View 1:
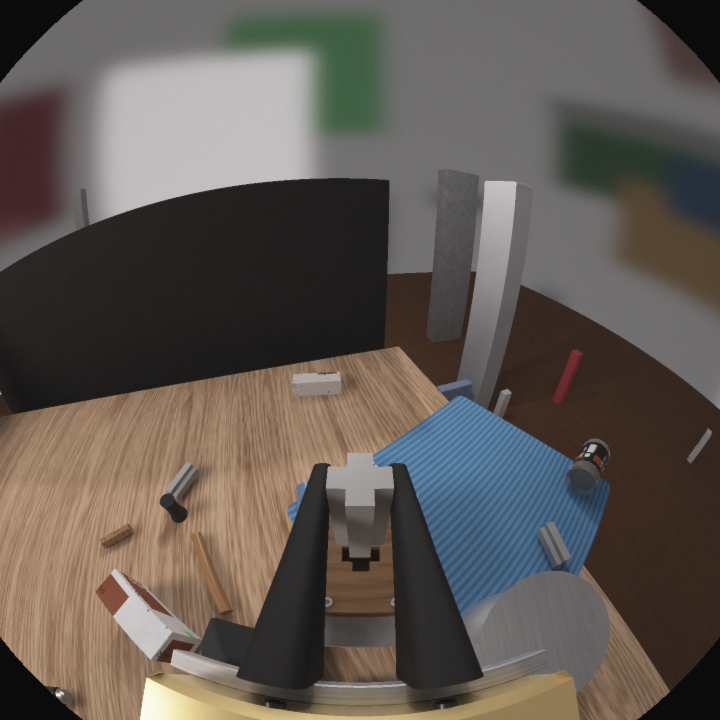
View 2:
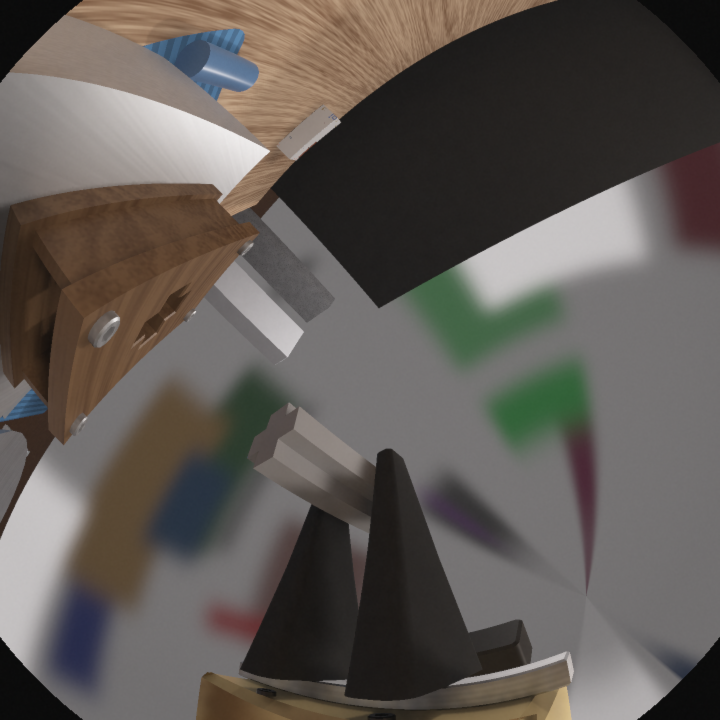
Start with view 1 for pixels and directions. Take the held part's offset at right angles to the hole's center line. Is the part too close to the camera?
Yes.

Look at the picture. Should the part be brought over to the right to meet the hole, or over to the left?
right

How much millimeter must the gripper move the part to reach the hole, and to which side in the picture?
0.6 mm to the right
